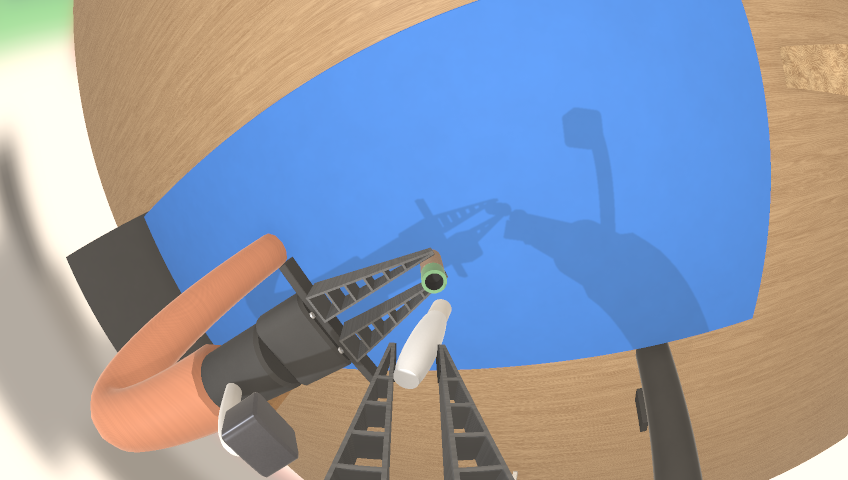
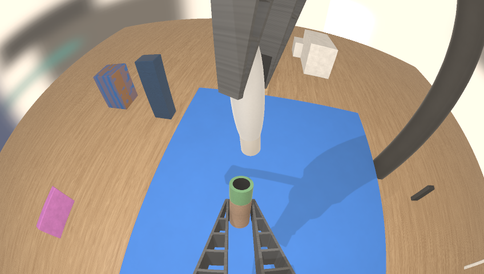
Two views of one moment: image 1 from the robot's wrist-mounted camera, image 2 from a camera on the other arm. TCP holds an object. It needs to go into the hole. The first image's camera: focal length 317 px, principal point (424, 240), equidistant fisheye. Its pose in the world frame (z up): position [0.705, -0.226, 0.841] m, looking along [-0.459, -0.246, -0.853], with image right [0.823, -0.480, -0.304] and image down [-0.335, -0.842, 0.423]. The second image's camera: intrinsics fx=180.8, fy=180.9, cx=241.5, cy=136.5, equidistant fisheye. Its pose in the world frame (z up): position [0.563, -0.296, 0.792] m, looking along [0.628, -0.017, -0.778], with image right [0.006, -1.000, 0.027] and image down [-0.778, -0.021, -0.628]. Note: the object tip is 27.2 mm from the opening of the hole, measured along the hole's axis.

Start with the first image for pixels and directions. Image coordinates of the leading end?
(441, 307)

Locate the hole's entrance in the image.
(434, 281)

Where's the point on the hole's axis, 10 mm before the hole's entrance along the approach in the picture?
(435, 288)

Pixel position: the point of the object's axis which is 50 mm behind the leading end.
(412, 365)

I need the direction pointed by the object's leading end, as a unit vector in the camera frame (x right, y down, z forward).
[0.29, -0.31, 0.91]

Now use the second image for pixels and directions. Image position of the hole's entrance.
(241, 183)

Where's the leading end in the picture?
(250, 148)

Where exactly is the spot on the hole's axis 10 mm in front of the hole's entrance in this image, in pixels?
(242, 172)

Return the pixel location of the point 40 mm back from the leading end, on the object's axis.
(246, 87)

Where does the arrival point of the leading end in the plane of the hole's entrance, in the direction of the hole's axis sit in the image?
(248, 183)

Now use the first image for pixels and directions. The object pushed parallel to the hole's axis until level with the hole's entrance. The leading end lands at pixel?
(438, 287)

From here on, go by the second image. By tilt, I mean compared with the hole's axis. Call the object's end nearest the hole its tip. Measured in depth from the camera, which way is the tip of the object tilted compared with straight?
Away from the camera

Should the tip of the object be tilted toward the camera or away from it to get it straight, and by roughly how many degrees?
Toward the camera, 18.2°

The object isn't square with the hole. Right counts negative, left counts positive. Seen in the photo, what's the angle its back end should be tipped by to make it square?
-5.5°

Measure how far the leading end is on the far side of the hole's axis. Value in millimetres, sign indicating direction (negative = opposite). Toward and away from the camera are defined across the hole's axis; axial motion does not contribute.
0.7

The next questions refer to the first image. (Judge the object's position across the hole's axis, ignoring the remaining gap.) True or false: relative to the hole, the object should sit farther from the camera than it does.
False
